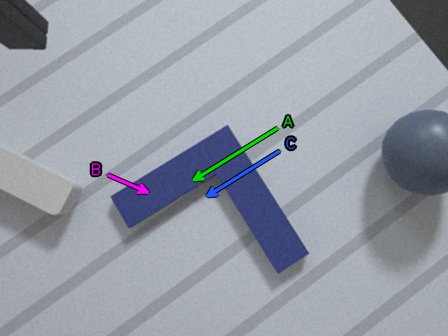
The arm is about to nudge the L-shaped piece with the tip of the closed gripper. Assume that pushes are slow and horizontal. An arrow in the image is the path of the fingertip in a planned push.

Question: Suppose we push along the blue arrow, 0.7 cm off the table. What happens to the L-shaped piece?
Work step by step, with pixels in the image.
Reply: The push goes from (279, 151) to (208, 195).
In the image, it goes mostly left.
The center of mass is at (216, 192).
The push's line passes through the center of mass.
Pushing left, through the center of mass, slides it with almost no turn.
Answer: It slides along with almost no turn.
